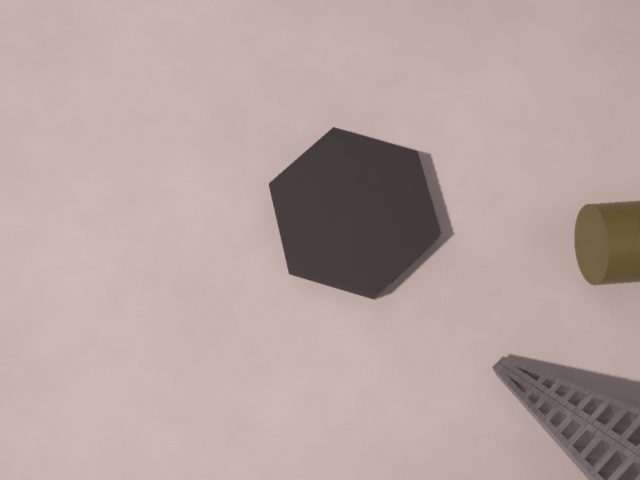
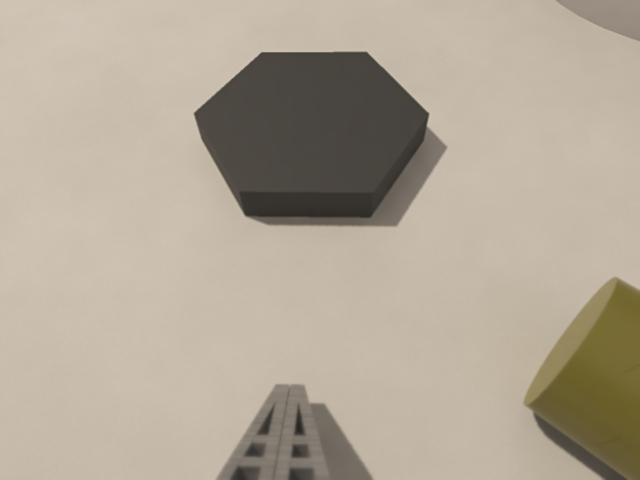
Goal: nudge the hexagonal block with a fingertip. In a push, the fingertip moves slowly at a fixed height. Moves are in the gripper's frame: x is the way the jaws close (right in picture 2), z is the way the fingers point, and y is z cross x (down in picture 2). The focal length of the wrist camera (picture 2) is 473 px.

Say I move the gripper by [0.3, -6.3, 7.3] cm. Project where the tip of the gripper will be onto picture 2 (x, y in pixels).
[314, 117]

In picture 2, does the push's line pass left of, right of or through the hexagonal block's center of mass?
Through it

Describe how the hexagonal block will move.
It slides along with almost no turn.
